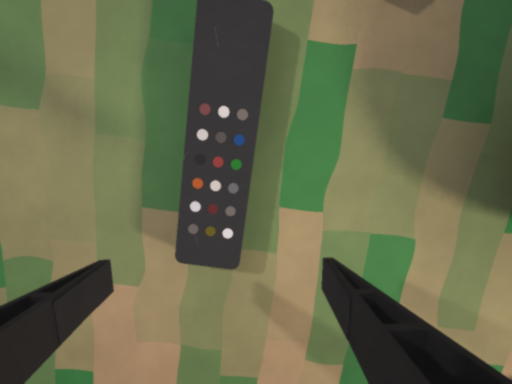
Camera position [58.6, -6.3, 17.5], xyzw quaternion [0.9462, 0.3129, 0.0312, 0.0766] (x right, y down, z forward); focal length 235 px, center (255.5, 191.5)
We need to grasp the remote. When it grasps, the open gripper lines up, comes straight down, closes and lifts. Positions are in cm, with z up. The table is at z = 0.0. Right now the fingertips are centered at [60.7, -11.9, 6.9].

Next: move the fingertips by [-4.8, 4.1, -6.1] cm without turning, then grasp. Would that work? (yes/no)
yes
